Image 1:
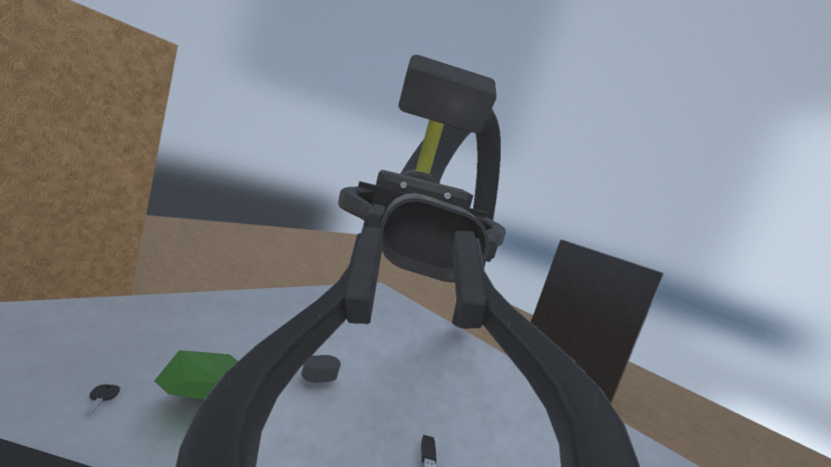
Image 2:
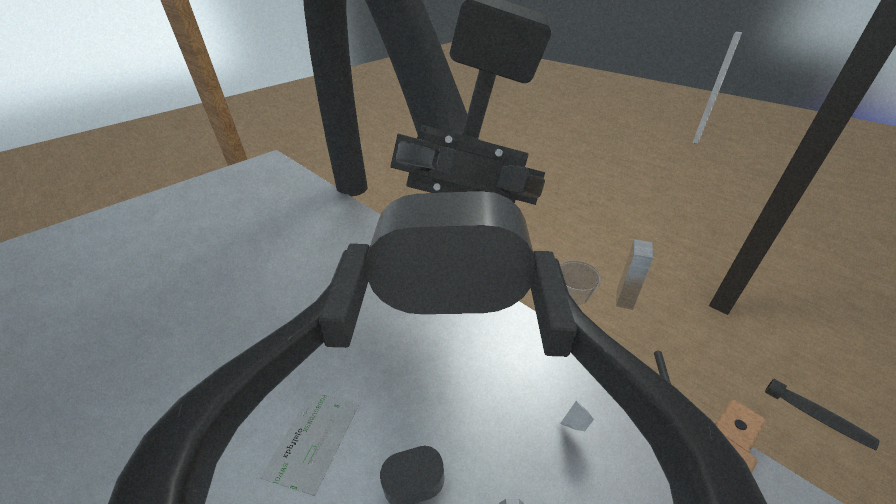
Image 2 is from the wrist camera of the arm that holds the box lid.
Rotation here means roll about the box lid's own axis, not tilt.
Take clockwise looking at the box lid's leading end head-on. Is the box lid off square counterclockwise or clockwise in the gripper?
Clockwise
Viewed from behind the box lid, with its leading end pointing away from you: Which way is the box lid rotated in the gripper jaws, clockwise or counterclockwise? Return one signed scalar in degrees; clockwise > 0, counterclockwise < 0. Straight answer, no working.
-5
